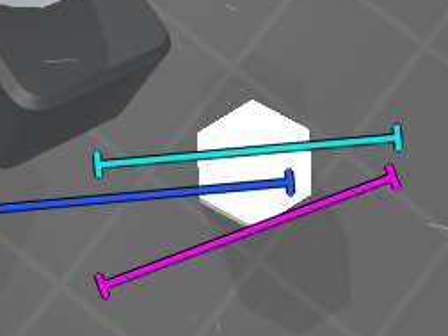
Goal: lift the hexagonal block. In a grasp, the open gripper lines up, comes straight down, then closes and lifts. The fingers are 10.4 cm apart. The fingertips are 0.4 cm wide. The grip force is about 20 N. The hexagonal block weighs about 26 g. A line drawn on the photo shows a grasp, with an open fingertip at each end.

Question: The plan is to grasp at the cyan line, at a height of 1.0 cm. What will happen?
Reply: It's held firmly, and lifts cleanly.
